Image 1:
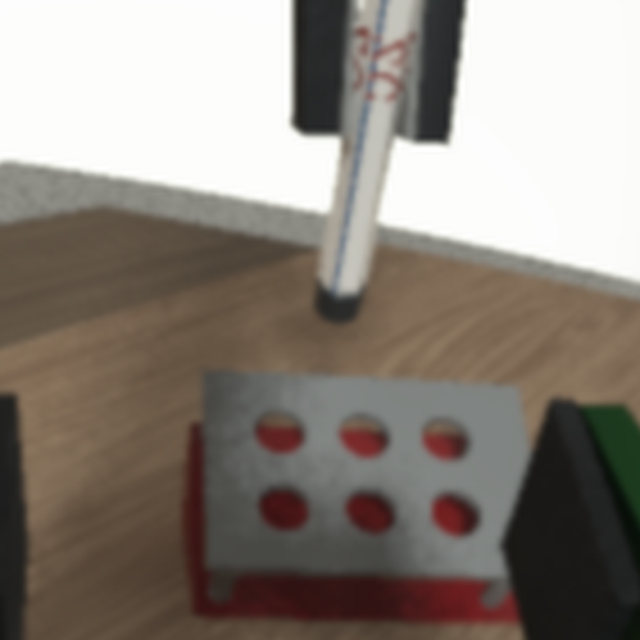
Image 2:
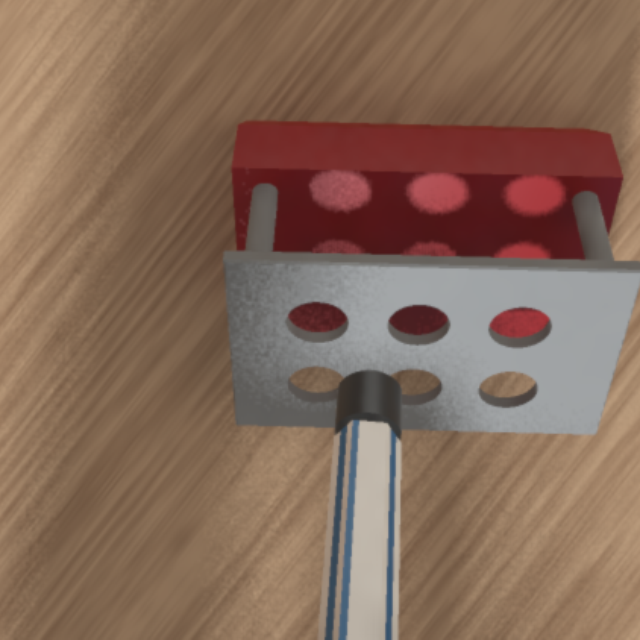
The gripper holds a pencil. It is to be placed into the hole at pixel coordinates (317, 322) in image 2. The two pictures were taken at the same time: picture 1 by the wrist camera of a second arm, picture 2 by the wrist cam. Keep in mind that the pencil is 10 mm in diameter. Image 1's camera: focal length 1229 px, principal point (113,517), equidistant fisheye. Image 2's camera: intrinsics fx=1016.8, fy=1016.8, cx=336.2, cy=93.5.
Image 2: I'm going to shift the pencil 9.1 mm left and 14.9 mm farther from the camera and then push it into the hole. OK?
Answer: No. Tilt the pencil's back end 3 degrees right and 3 degrees farther from the camera, pivoting on its leading end. Then make that move, and push it straight in.
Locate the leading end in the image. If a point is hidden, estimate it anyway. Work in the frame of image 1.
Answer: (336,309)
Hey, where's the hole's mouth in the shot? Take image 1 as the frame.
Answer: (280,431)
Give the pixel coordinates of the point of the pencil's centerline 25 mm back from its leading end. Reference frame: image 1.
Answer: (352,223)
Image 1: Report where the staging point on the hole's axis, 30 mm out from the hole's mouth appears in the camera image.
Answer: (302,349)
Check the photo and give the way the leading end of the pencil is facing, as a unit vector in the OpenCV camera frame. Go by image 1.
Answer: [0.02, 0.52, 0.85]
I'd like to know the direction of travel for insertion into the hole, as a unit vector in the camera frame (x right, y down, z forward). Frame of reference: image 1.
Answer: [-0.03, 0.48, 0.88]
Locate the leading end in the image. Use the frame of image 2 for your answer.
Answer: (370,386)
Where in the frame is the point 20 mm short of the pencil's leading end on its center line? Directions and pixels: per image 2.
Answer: (364,502)
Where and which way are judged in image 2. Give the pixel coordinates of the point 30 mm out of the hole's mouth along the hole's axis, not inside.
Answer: (310,470)
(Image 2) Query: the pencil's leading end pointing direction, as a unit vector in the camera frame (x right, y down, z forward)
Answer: [0.07, -0.57, 0.82]
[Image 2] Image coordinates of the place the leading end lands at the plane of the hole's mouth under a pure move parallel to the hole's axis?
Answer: (369,268)
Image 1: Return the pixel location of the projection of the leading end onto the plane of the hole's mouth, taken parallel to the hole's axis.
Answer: (316,377)
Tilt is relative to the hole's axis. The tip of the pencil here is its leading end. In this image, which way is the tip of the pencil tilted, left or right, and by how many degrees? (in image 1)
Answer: Right, 3 degrees
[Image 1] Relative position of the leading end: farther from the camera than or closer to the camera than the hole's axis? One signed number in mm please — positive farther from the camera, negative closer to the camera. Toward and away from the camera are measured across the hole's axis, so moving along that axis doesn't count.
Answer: 16.9
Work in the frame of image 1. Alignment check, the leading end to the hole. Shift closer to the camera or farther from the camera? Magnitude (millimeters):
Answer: 16.9 mm closer
